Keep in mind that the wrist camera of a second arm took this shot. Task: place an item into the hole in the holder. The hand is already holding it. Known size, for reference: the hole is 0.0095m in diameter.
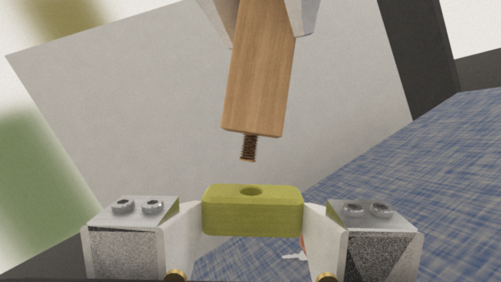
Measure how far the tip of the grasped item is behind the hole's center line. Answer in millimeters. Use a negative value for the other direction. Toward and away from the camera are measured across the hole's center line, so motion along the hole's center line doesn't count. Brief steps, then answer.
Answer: Tip at (247, 160), hole at (250, 190)
Gap along the axis ≈ 11.1 mm
Pushed straight in, it lands at (247, 184)
Its miss has a component of 6.0 px away from the viewer
Scale that way ≈ 0.86 px/mm
Offset = 6.0 / 0.86 = 7.0 mm
Answer: 7.0
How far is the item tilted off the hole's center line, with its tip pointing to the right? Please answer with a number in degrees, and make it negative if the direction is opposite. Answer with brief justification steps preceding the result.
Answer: Tip at (247, 160)
50 mm back along its center line: (263, 49)
If it were straight, that would be at (249, 40)
The difference has a component of 15.5 px to the right
At about 2.36 px/mm, that's 15.5 / 2.36 = 6.6 mm
Its back end leans asin(6.6 / 50) = 8° that way, so its tip points to the left
Answer: -8
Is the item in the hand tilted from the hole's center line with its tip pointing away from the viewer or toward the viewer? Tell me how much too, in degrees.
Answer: 12° toward
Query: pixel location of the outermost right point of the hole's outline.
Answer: (261, 190)
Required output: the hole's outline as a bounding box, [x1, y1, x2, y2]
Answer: [239, 186, 261, 195]
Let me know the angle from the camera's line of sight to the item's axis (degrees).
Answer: 86
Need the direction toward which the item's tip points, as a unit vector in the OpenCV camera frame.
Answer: [-0.15, 0.99, 0.01]
